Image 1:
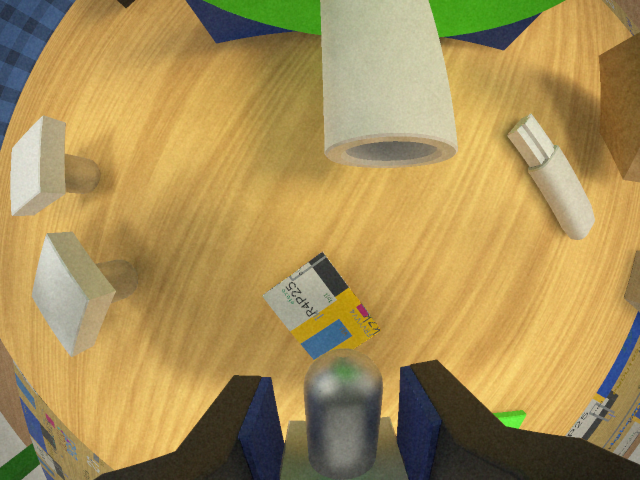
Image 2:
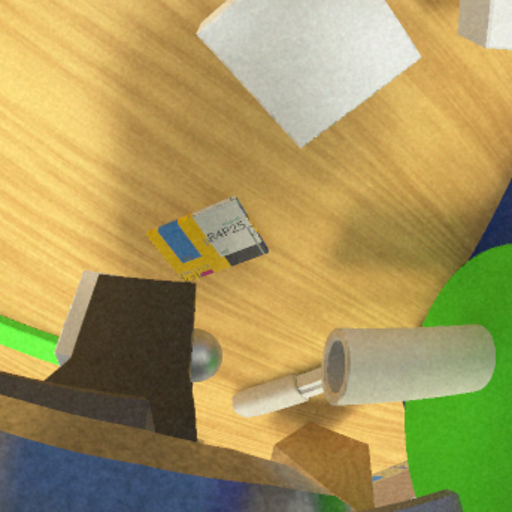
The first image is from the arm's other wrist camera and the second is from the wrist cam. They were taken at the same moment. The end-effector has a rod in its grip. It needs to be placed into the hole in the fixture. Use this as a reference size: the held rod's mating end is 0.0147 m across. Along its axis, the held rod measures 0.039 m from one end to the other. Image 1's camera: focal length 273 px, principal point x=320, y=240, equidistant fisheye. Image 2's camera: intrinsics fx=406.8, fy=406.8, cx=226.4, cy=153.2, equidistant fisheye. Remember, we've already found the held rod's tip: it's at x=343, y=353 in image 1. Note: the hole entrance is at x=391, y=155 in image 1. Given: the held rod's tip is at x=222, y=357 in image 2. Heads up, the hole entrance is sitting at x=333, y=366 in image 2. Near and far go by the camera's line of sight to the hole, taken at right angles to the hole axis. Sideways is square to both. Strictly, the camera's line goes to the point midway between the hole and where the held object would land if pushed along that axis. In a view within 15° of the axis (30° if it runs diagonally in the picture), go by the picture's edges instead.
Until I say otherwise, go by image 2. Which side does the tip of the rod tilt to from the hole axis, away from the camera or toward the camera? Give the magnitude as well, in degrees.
0.4° toward
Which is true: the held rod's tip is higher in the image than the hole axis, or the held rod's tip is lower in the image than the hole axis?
higher
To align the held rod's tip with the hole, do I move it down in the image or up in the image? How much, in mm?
1.1 mm down
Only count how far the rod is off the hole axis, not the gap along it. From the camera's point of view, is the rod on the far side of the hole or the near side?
The near side
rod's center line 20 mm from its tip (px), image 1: x=342, y=434
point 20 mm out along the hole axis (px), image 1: x=394, y=266
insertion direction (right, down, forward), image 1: [-0.02, -1.00, -0.07]
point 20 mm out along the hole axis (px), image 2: x=268, y=365
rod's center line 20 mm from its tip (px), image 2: x=145, y=349
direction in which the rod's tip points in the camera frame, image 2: [0.99, 0.12, 0.04]
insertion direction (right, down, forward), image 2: [0.99, 0.13, 0.05]
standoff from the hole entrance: 34.6 mm
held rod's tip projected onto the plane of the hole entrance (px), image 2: x=346, y=362
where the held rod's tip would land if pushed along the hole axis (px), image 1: x=340, y=148
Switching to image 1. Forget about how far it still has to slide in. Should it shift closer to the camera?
No
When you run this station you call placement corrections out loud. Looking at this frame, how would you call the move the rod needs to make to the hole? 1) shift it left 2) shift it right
2
